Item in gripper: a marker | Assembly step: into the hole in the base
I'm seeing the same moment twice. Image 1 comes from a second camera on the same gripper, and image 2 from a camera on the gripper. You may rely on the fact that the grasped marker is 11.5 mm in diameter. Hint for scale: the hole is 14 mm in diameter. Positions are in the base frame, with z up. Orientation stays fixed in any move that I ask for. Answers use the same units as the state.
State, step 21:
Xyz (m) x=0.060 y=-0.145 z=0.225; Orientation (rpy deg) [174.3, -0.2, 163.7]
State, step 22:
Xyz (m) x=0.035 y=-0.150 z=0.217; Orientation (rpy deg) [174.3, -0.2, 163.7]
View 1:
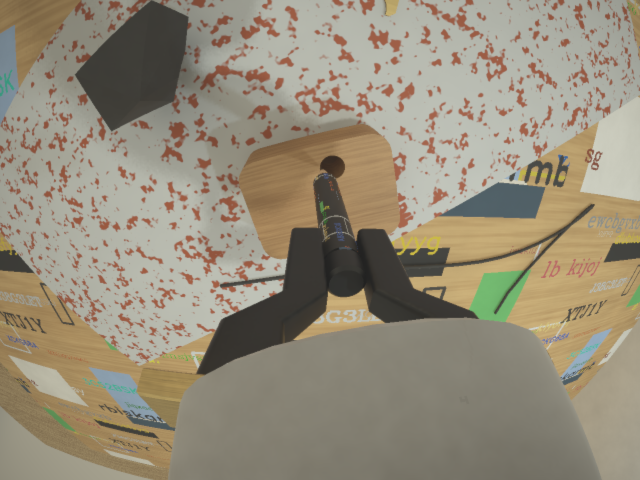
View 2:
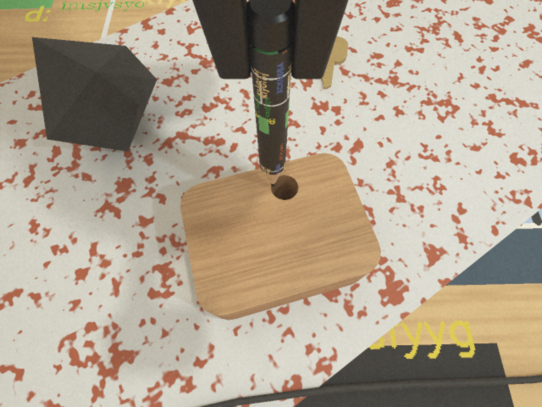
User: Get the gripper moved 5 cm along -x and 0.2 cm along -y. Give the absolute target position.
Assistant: x=-0.015 y=-0.152 z=0.217
